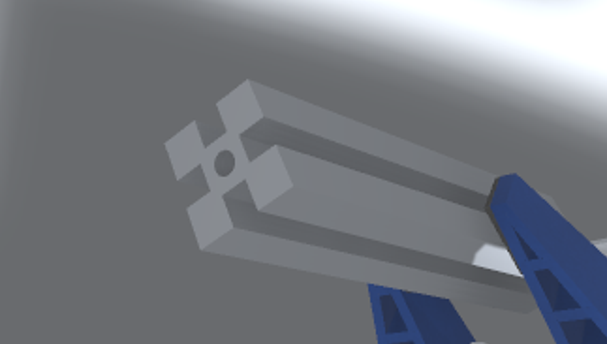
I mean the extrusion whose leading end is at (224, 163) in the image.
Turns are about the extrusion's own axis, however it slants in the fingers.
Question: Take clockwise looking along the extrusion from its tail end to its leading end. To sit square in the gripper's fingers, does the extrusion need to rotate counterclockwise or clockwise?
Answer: Counterclockwise
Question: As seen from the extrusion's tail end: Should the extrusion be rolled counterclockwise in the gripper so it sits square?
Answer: Yes
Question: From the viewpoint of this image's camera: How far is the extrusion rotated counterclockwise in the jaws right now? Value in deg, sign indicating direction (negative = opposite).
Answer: 18
